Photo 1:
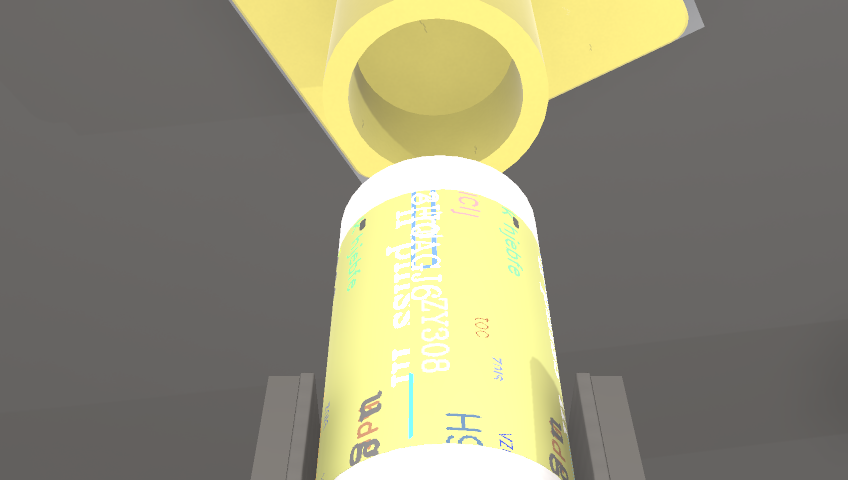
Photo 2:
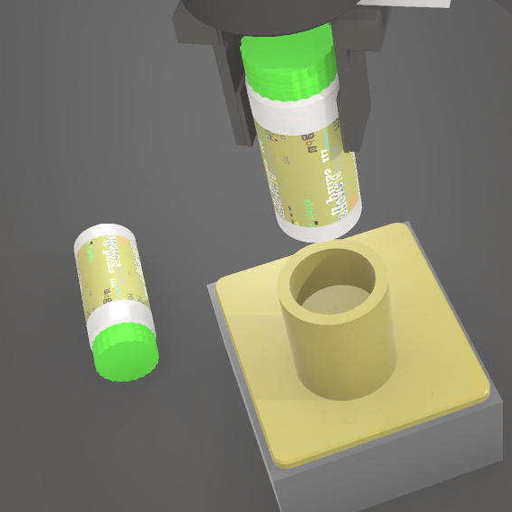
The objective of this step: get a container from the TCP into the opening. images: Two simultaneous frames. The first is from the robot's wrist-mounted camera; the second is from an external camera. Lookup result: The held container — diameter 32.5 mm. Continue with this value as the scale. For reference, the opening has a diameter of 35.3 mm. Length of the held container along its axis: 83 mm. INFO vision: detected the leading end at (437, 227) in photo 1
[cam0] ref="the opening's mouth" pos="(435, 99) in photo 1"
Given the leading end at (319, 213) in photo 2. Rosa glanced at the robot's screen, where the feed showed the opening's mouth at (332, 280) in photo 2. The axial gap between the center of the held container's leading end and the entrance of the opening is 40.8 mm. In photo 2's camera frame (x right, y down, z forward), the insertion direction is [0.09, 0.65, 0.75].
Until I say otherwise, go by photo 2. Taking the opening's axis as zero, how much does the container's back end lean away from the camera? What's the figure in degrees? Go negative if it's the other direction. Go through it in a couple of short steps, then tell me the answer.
If it were straight, the container would be seen about 44° from end-on
It's seen about 42° from end-on
Its back end leans 44 - 42 = 2° toward the camera, so its leading end points away from the camera
Answer: -2

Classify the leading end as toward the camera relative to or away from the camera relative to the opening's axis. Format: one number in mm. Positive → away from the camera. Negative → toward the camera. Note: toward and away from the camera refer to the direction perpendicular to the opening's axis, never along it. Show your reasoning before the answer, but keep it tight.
Photo 2: leading end at (319, 213), opening at (332, 280)
Photo 1: leading end at (437, 227), opening at (435, 99)
Let g be the gap along the axis, d the offset away from photo 2's camera, and s the offset to the right in photo 2
s ≈ -0.4 mm
In photo 2 it looks 26.0 mm out along the axis: 0.66 g + 0.75 d = 26.0
In photo 1 it looks 21.3 mm out along the axis: 0.5 g - 0.83 d - 0.26 s = 21.3
Solving: g = 40.6 mm, d = -1.1 mm
Answer: -1.1

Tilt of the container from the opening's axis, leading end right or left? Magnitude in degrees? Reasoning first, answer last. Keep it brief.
Leading end at (319, 213)
50 mm back along its center line: (301, 116)
If it were straight, that would be at (302, 113)
The difference has a component of 1.2 px left
At about 2.9 px/mm, that's 1.2 / 2.9 = 0.4 mm
Its back end leans asin(0.4 / 50) = 0° that way
Answer: 0 degrees
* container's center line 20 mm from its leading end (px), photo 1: (440, 311)
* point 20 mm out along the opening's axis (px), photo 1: (436, 154)
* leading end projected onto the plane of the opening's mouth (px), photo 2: (331, 282)
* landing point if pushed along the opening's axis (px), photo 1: (435, 105)

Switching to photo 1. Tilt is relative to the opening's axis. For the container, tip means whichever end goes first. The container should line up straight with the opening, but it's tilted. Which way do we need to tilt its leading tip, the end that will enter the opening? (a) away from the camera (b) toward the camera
a

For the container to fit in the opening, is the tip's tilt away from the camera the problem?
No
